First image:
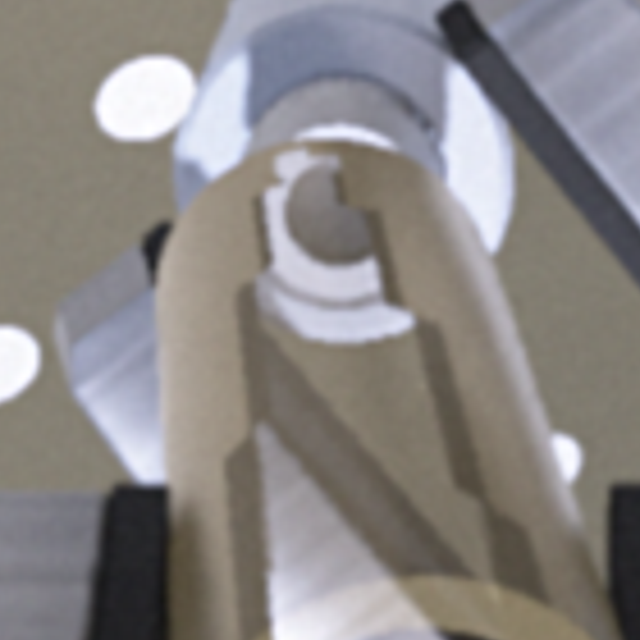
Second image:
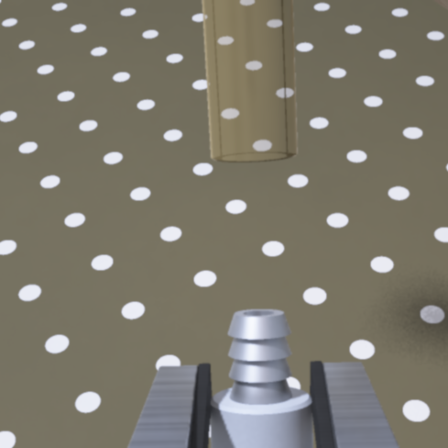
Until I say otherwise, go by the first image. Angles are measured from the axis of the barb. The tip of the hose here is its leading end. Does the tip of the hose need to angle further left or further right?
Further right
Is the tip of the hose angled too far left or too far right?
Too far left
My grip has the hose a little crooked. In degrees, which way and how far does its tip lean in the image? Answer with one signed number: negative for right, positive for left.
4.1°
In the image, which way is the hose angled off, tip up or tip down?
Tip up
